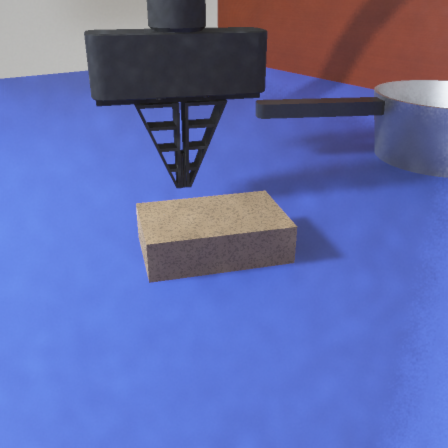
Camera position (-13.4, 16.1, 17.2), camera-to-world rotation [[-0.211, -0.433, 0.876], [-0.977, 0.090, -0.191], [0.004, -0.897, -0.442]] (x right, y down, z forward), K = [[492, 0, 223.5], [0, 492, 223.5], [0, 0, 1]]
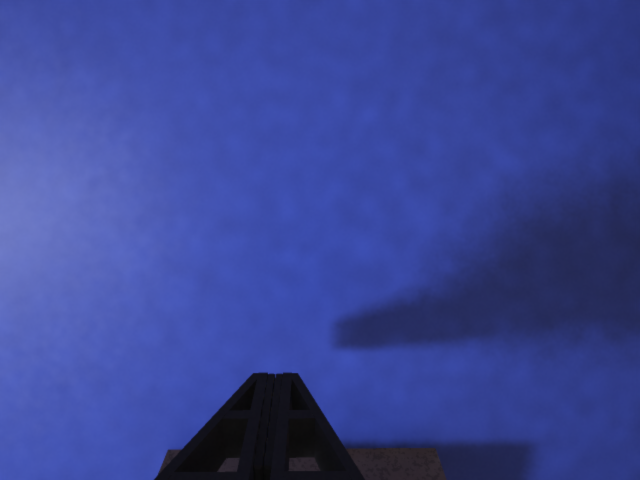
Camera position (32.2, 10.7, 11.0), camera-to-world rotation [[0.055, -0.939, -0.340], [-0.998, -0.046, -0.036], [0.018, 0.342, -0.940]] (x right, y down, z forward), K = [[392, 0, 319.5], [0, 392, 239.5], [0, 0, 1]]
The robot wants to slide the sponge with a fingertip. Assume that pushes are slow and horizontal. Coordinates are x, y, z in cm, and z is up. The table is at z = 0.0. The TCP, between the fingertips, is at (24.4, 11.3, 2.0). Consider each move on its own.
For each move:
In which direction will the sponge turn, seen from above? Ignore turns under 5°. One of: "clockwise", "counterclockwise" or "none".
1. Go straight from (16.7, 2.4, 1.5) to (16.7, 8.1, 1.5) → none
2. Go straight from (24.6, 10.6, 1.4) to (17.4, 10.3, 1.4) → none
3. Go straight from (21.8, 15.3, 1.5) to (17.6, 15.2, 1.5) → counterclockwise
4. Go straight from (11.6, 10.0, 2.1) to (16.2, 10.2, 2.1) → none
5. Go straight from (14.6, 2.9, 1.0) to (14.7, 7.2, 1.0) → clockwise
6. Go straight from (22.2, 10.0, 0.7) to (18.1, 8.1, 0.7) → clockwise
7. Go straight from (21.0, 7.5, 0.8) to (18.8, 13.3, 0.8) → counterclockwise
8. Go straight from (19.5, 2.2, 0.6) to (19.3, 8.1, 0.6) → counterclockwise
